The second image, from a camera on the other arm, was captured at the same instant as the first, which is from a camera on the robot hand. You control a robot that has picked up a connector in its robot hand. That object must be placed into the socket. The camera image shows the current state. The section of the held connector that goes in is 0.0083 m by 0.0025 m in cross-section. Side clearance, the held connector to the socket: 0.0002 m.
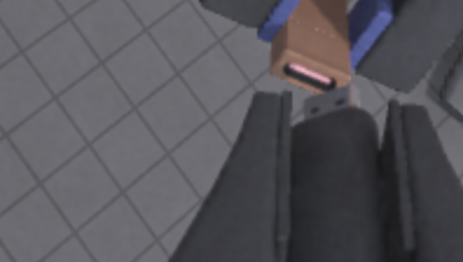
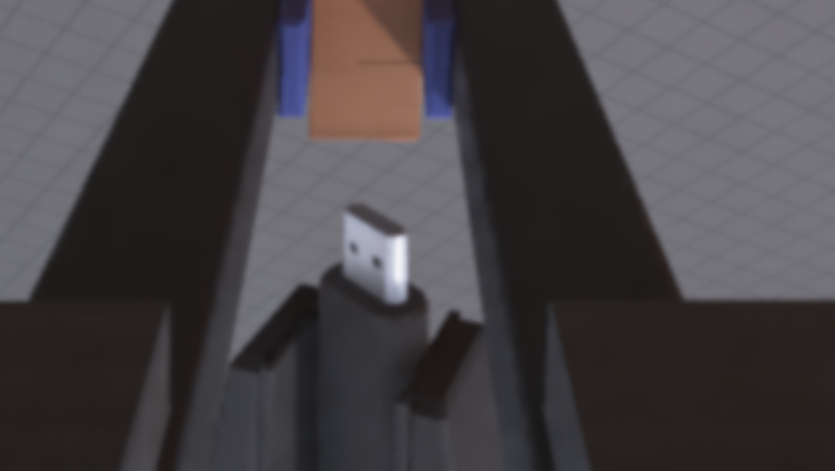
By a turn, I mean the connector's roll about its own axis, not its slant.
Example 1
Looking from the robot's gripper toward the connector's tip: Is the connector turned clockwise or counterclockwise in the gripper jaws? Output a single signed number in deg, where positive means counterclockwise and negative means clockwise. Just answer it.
+28
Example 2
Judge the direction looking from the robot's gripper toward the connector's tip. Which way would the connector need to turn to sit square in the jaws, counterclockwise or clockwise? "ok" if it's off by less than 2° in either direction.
clockwise
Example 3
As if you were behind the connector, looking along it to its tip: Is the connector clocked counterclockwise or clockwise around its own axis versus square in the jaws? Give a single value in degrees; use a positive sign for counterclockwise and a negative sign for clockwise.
+28
